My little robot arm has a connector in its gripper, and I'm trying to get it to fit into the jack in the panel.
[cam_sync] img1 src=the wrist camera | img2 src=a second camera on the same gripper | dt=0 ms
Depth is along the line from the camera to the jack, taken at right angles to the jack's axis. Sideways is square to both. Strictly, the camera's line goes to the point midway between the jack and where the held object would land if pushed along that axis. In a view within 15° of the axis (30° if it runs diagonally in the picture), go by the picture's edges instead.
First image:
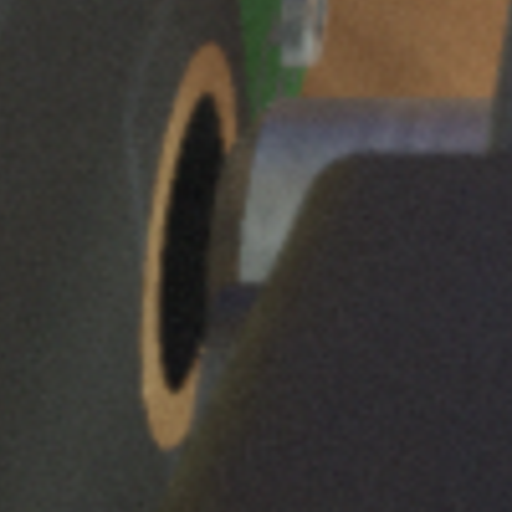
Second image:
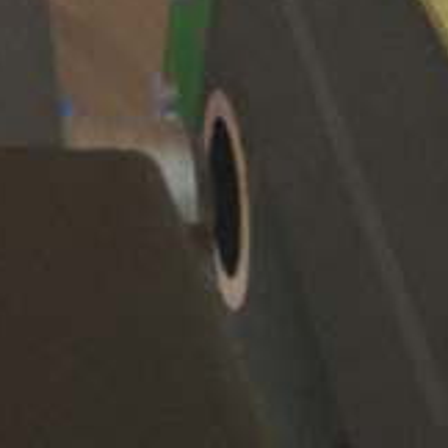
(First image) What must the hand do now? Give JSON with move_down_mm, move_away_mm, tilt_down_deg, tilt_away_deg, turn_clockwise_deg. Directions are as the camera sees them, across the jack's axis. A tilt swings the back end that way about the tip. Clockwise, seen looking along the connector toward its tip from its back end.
{"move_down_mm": 0.0, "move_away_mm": 0.1, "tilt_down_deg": 0, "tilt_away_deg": 0, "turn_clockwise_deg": 0}
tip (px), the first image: (229, 239)
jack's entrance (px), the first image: (191, 239)
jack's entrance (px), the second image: (224, 195)
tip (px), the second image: (204, 196)
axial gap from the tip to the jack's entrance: 1 mm
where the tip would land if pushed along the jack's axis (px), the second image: (224, 196)
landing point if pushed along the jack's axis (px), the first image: (191, 238)
